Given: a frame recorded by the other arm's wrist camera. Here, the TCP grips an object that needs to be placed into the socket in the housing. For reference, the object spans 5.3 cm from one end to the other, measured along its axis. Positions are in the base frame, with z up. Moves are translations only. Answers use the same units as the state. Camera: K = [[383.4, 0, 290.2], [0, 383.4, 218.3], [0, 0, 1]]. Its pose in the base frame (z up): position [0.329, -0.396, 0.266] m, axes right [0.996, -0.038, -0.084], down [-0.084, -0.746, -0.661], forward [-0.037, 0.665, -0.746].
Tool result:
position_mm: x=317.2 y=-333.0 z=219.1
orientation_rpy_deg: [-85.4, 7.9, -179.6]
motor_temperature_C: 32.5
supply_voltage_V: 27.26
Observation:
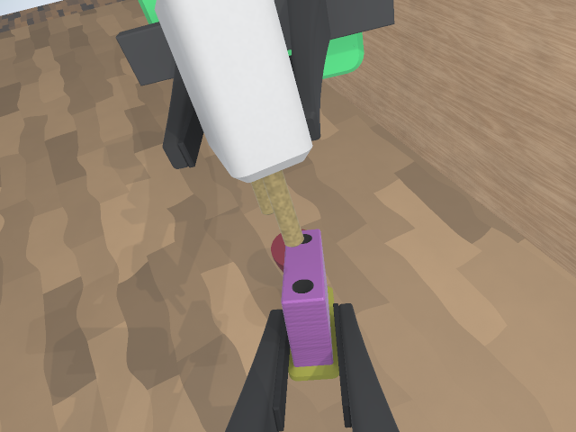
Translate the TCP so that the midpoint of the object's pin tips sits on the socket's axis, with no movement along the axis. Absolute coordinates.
x=321.3 y=-337.4 z=220.8

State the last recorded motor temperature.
32.5 C
